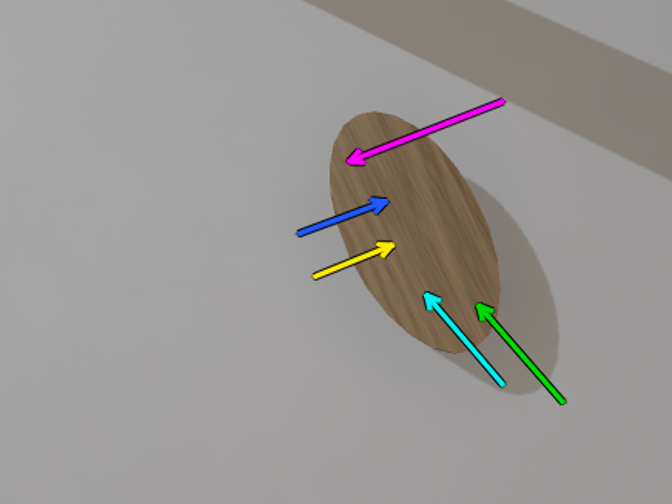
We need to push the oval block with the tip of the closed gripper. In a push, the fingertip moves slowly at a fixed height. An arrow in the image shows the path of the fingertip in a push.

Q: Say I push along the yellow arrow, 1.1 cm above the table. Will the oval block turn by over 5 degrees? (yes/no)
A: no

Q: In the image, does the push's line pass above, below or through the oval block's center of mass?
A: Through it

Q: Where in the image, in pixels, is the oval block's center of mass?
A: (415, 234)

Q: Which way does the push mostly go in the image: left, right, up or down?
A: right

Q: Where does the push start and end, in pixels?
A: From (314, 276) to (391, 245)
